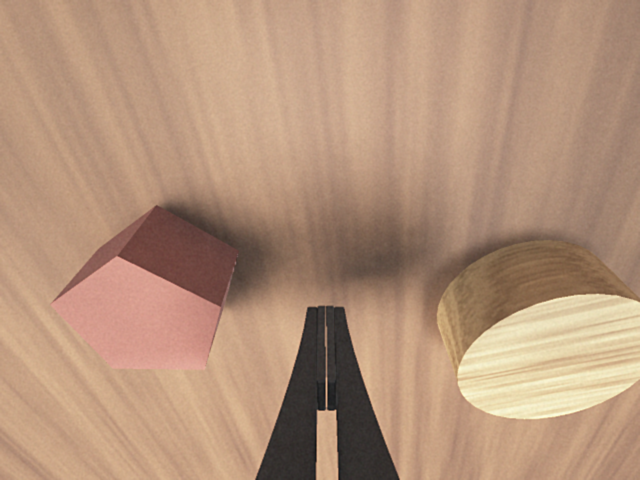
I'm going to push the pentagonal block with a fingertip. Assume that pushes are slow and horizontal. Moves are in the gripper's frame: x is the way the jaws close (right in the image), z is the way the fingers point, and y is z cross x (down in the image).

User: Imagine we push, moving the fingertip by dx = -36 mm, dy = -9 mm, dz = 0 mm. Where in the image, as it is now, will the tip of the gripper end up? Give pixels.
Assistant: (196, 298)

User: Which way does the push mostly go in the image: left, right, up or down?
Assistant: left

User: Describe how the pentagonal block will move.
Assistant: It slides, and turns counterclockwise by about 20° (seen from above).

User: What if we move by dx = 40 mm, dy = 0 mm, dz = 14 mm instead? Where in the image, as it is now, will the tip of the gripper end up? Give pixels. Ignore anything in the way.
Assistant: (450, 286)

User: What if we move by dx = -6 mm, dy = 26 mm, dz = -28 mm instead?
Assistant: (306, 465)

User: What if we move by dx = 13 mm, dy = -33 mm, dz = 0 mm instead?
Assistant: (380, 224)

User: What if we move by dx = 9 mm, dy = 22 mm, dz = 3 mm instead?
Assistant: (353, 360)

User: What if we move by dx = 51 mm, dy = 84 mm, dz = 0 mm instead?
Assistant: (448, 460)
